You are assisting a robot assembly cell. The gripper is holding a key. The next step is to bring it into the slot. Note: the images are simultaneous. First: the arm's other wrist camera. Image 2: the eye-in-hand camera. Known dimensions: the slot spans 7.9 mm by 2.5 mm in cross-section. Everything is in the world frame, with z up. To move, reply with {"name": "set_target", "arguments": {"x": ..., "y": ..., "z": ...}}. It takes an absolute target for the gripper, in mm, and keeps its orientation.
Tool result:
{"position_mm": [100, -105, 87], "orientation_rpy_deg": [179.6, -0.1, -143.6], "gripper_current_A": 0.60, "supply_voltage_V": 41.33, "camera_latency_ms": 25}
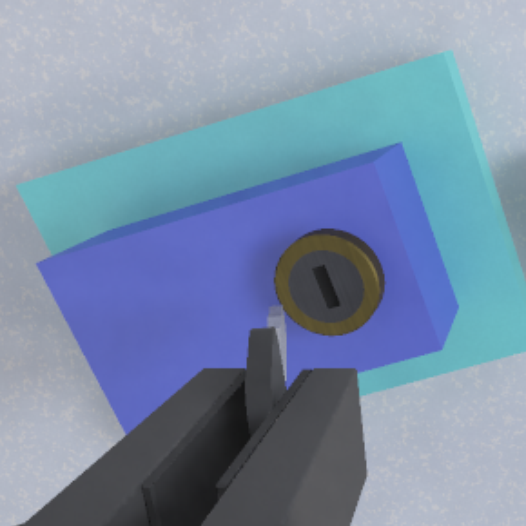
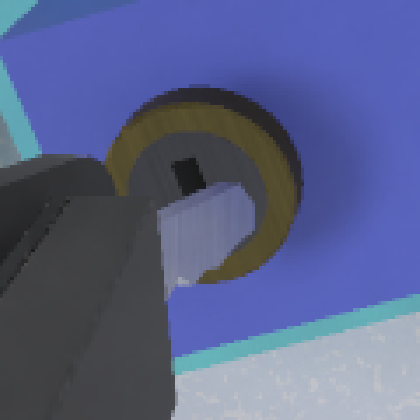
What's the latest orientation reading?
[179.6, -0.1, -143.6]
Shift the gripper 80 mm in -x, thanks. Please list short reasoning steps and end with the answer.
Now at [100, -105, 87]
Move by [-80, 0, 0]
x: 100 - 80 = 20
y: -105 + 0 = -105
z: 87 + 0 = 87
Answer: {"name": "set_target", "arguments": {"x": 20, "y": -105, "z": 87}}
